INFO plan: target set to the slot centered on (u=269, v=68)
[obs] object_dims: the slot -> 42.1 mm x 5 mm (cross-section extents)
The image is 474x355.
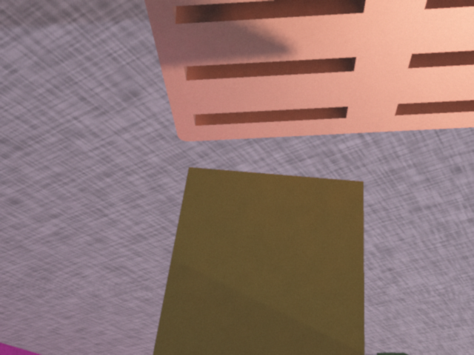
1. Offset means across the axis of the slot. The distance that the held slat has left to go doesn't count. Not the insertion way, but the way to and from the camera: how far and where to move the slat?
9.1 mm closer to the camera
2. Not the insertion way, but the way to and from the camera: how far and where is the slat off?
9.1 mm too far from the camera
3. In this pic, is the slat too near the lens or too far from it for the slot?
Too far
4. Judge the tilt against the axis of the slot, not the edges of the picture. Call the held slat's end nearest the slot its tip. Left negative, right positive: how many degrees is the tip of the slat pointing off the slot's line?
8°
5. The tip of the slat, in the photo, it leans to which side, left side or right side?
right
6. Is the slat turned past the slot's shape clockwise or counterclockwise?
clockwise
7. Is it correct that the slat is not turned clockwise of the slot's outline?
No
